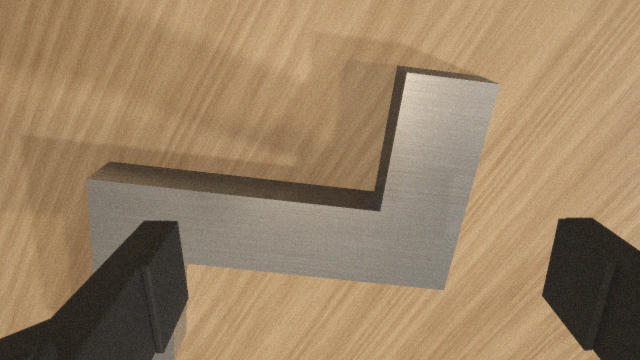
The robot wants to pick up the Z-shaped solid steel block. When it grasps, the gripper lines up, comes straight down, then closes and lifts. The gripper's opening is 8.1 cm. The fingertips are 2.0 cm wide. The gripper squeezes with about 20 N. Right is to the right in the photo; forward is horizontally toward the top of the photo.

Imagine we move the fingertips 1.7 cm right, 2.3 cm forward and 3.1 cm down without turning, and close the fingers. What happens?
It's held firmly, and lifts cleanly.

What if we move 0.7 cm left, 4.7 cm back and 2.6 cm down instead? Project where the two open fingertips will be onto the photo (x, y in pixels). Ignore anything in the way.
(203, 344) and (458, 342)

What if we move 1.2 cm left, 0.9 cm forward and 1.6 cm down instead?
(149, 196) and (476, 194)
